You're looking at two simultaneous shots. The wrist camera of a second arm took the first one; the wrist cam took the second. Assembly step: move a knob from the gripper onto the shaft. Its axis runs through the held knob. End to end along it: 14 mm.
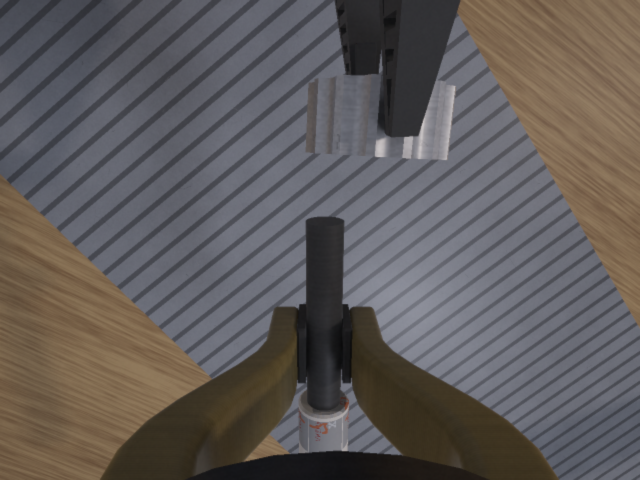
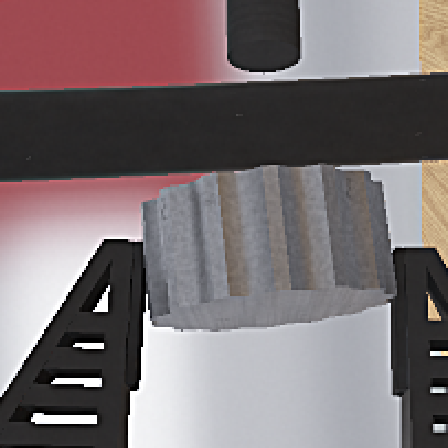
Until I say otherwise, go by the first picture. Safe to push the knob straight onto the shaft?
No. Swing the knob's rear end 2° to the left and 5° toward the viewer, pivoting on its leading end. Shift the knob 10.7 mm to the left and 1.1 mm toward the viewer. Then push it straight on.
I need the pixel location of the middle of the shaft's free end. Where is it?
(325, 221)
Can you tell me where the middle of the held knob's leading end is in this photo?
(375, 156)
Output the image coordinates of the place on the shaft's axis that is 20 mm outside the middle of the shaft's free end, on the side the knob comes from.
(325, 129)
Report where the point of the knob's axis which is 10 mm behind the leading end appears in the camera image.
(379, 107)
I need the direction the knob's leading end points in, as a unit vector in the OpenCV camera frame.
[-0.05, 0.97, 0.23]
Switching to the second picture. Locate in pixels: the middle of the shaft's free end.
(264, 57)
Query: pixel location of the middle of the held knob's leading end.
(261, 200)
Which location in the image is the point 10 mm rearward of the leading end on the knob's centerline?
(270, 279)
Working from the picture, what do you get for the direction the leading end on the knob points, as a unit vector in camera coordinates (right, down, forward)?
[-0.11, -0.97, 0.23]
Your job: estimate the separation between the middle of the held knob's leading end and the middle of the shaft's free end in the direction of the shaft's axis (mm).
14.4
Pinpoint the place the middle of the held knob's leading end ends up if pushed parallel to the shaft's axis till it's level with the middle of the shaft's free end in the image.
(258, 94)
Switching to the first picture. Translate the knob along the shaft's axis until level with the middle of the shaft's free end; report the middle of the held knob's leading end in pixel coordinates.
(372, 220)
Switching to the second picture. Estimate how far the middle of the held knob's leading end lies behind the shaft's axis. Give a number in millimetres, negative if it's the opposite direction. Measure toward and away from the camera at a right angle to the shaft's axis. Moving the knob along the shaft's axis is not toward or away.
+10.7
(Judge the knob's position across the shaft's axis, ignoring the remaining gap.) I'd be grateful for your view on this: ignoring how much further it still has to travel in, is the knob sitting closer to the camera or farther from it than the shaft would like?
farther
